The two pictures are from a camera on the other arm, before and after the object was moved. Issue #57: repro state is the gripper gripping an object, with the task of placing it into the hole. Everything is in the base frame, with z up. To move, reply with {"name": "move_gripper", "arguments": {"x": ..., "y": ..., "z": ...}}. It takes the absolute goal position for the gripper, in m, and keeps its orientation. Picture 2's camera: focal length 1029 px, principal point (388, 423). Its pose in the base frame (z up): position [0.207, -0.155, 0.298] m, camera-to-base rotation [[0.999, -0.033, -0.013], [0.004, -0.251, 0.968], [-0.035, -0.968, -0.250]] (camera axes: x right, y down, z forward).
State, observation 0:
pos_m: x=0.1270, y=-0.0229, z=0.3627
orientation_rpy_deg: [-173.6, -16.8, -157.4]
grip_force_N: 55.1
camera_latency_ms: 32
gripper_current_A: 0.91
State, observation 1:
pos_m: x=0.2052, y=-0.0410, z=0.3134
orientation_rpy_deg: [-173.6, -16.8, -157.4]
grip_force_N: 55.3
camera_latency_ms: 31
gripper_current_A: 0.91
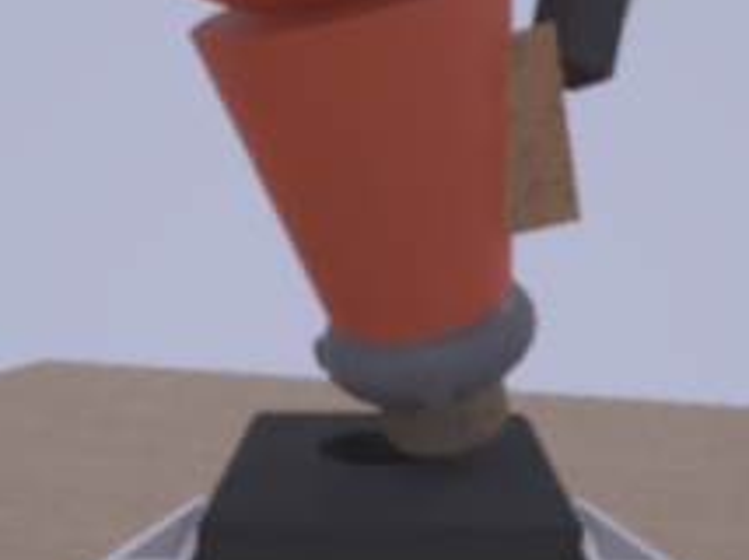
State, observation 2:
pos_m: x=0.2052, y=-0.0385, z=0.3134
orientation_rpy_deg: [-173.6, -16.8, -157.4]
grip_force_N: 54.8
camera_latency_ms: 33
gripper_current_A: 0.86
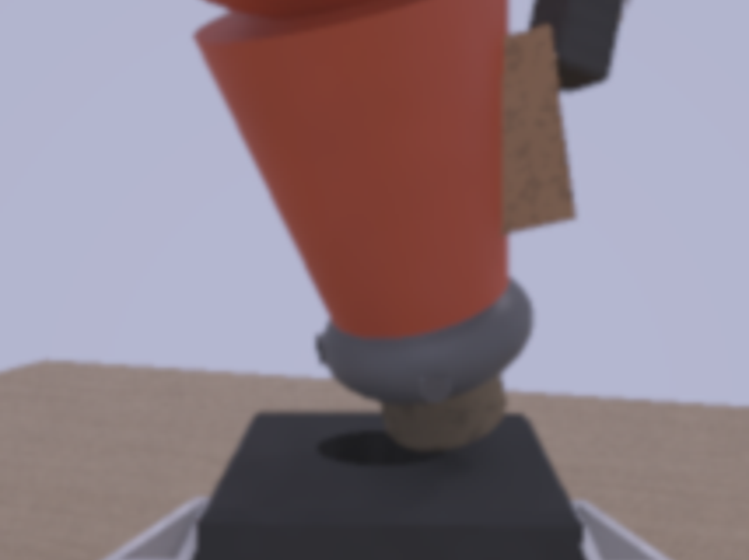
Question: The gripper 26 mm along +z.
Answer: {"name": "move_gripper", "arguments": {"x": 0.2052, "y": -0.0385, "z": 0.3394}}
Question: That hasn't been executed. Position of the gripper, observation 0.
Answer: x=0.1270, y=-0.0229, z=0.3627
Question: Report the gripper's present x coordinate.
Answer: 0.2052 m
